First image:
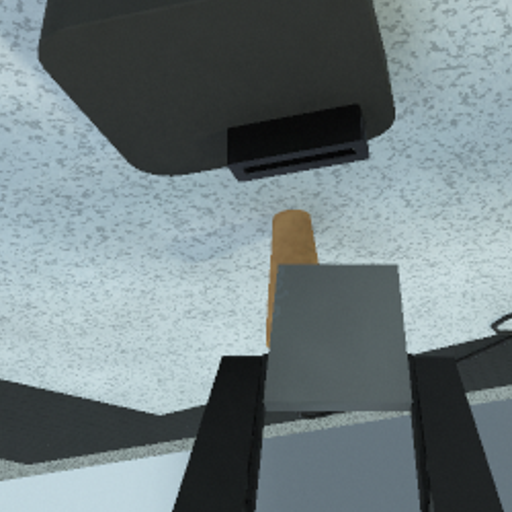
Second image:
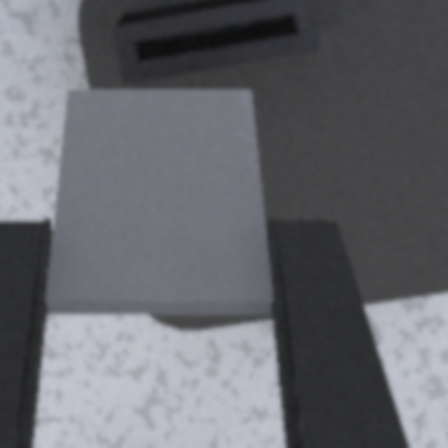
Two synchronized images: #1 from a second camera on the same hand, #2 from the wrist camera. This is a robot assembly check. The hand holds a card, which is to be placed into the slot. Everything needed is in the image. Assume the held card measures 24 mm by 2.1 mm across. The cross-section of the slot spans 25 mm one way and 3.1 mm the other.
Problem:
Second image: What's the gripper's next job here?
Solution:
Swing the card's rear end 5 degrees left and 27 degrees up in the image, pivoting on its leading end. Twist it 12 degrees counterclockwise, as seen from its rear end. Shift the card 6 mm right and 1 mm up in the image. Then push it straight in.
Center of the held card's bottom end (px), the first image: (337, 267)
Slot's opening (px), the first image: (299, 161)
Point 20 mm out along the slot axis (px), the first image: (305, 247)
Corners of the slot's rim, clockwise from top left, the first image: (243, 168), (352, 148), (355, 155), (247, 174)
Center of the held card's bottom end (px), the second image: (159, 94)
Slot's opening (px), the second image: (215, 39)
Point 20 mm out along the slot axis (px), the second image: (208, 73)
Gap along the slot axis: 25 mm
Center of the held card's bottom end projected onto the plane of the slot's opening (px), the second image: (175, 47)
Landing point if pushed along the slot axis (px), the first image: (327, 156)
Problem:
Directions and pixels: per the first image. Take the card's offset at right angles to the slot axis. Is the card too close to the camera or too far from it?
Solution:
Too close
